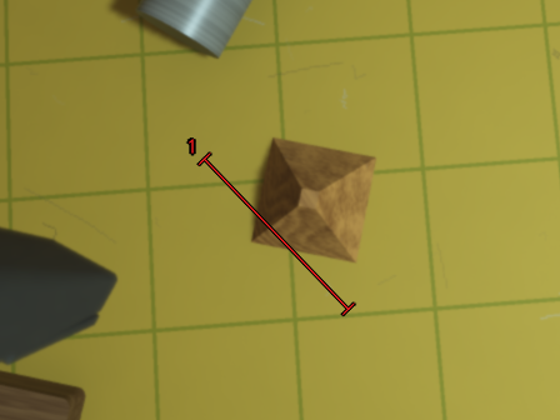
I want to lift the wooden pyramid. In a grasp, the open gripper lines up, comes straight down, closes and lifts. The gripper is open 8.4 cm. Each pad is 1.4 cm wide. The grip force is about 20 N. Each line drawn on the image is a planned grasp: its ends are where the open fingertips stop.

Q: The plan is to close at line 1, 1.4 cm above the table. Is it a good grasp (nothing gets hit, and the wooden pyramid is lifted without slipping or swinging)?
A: No
